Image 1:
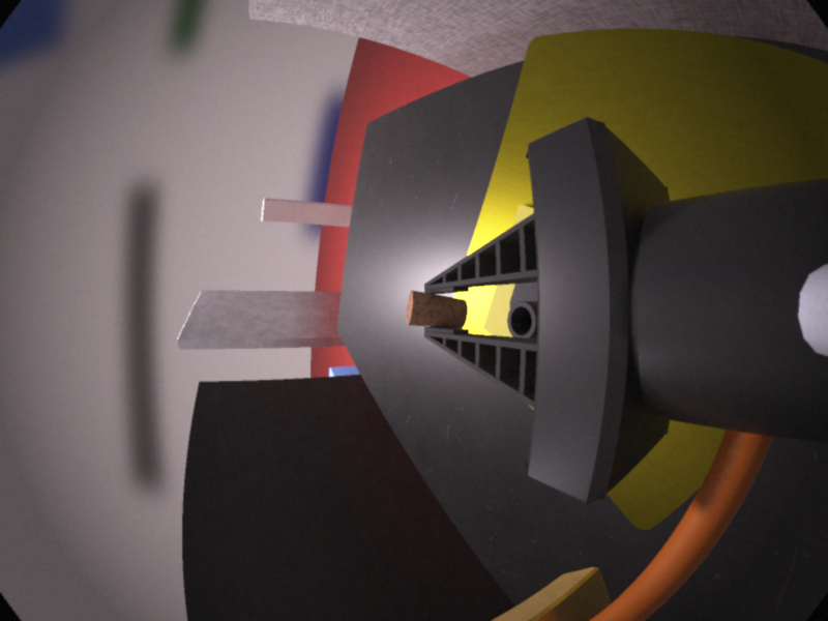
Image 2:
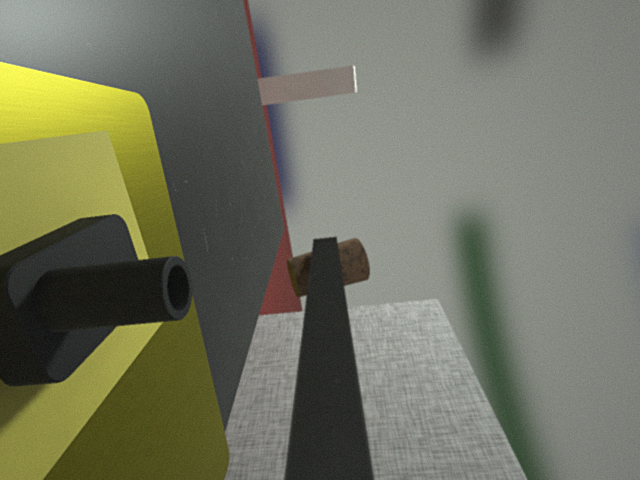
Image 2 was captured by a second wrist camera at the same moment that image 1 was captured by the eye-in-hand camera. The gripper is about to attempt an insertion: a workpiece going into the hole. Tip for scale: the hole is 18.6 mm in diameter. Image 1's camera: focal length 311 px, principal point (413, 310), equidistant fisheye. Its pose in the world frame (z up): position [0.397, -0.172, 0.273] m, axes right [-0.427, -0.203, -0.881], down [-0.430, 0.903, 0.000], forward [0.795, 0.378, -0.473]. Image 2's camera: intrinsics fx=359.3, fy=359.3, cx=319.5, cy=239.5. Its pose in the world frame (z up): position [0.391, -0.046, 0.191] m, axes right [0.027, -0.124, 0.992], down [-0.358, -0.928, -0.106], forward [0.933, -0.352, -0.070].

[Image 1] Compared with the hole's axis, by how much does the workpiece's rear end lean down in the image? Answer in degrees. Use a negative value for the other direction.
-7.1
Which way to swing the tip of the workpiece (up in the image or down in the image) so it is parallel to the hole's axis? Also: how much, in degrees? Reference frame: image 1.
7.1° up
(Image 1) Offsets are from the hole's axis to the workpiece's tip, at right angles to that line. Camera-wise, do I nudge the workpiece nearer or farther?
nearer
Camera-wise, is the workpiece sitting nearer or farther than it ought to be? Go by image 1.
farther
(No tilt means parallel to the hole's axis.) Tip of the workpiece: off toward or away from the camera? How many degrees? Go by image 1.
Toward, 18.2°
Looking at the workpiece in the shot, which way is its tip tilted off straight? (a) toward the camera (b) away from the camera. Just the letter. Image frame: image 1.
a
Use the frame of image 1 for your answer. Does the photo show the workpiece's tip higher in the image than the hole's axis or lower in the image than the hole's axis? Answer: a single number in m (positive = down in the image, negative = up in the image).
-0.0048
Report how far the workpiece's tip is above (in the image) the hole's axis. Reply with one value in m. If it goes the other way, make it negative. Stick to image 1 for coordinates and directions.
0.0048
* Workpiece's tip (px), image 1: (462, 314)
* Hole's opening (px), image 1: (520, 321)
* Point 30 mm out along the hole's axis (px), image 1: (486, 322)
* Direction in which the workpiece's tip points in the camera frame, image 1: [0.98, 0.11, 0.17]
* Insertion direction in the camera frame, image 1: [0.88, 0.00, 0.47]
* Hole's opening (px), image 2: (178, 287)
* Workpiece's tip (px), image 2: (292, 278)
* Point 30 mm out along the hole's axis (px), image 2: (252, 280)
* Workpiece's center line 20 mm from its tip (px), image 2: (338, 265)
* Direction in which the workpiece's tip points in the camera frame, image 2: [-0.94, 0.25, -0.23]
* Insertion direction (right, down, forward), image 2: [-0.99, 0.11, 0.07]
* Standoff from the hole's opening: 0.0451 m
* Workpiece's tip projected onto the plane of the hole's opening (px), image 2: (185, 289)
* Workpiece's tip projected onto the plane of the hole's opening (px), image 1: (517, 313)
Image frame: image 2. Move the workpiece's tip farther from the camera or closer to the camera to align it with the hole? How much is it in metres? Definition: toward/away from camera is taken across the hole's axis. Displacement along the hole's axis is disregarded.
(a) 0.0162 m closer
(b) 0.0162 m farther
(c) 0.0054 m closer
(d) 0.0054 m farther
c
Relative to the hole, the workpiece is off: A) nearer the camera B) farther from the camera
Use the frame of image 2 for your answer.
B
